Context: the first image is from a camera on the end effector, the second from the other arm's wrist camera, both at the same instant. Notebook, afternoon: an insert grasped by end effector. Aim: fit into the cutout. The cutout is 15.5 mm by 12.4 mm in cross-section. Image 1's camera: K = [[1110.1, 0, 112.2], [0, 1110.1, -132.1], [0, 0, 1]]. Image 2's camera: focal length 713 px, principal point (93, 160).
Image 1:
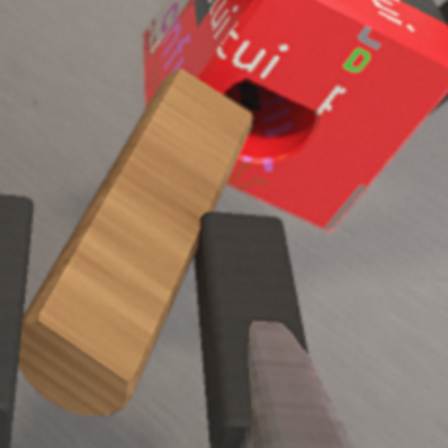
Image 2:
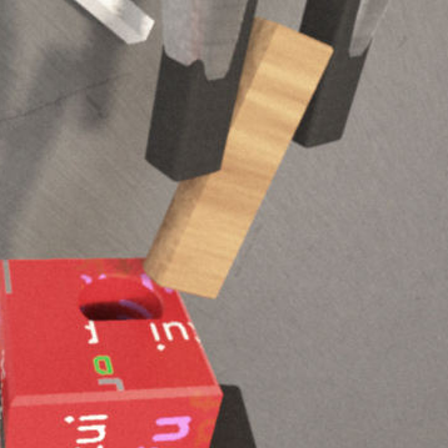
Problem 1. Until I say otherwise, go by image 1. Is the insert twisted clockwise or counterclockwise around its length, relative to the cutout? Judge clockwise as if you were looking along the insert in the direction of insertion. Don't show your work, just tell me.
counterclockwise
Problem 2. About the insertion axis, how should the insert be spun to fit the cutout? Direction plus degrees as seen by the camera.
CW 4°
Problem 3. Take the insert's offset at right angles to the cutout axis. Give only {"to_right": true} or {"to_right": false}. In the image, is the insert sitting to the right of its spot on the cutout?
{"to_right": false}
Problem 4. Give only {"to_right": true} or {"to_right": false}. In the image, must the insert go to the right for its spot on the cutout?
{"to_right": true}
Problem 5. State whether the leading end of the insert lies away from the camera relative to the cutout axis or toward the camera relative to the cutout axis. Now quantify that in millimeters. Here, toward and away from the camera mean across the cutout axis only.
toward, 6.3 mm
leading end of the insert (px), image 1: (204, 107)
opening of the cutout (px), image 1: (264, 119)
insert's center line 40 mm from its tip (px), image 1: (101, 307)
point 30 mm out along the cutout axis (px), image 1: (293, 267)
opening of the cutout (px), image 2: (120, 301)
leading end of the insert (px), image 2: (178, 283)
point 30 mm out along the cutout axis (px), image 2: (143, 157)
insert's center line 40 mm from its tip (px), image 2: (270, 81)
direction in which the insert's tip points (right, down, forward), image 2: [-0.37, 0.90, 0.21]
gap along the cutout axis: 3.5 mm
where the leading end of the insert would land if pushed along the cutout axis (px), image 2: (175, 298)
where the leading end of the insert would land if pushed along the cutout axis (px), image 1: (202, 93)
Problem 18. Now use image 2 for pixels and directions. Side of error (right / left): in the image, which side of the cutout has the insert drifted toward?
Right
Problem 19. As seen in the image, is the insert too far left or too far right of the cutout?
Too far right
